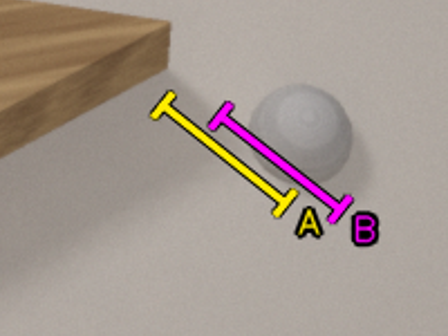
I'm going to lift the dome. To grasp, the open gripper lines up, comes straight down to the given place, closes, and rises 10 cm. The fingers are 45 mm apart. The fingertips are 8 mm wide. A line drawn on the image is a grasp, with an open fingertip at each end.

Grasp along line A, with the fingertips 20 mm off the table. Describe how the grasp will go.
The fingers miss it, and close on air.
